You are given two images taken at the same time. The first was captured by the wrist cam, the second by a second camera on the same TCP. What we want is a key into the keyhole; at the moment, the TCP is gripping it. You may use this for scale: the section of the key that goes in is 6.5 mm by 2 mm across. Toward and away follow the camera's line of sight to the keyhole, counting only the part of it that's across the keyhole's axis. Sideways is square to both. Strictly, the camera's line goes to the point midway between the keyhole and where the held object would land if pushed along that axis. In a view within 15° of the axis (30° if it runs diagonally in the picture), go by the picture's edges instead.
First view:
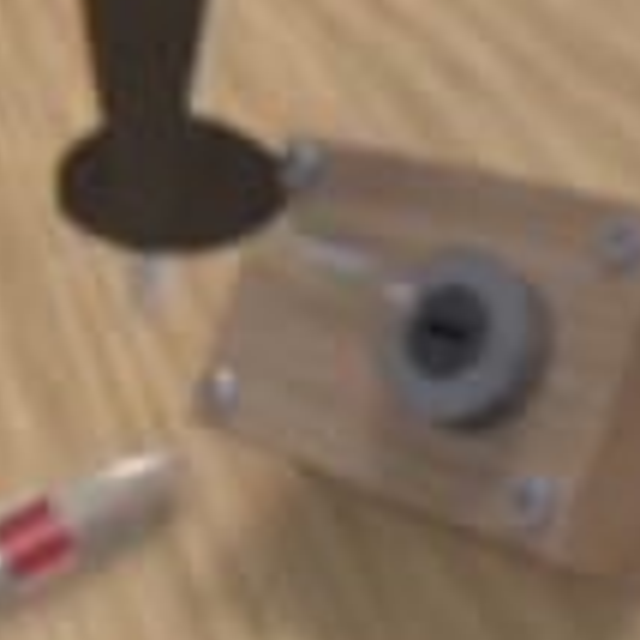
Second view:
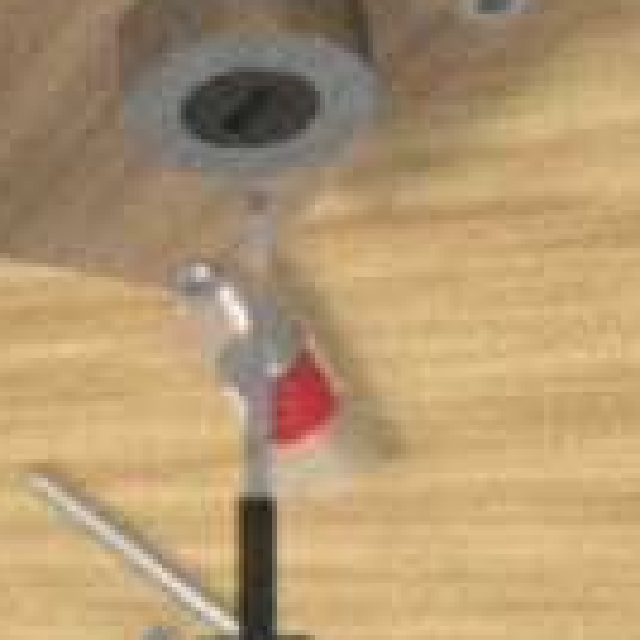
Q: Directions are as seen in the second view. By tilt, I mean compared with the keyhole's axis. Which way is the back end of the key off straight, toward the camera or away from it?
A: Away from the camera, by 8°.
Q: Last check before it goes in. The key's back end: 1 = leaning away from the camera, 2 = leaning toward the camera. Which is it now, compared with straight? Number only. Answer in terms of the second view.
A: 1
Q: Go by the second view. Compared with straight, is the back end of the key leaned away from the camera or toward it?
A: Away from the camera
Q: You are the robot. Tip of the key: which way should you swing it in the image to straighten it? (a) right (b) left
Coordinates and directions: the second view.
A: b
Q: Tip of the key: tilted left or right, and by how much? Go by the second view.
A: Right by 6°
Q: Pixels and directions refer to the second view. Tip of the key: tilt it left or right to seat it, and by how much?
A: Left by 6°
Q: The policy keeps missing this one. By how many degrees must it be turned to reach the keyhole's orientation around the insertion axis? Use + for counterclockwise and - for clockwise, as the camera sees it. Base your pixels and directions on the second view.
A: -30°
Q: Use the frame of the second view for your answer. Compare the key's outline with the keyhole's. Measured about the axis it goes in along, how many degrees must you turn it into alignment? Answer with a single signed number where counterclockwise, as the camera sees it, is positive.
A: -30 degrees
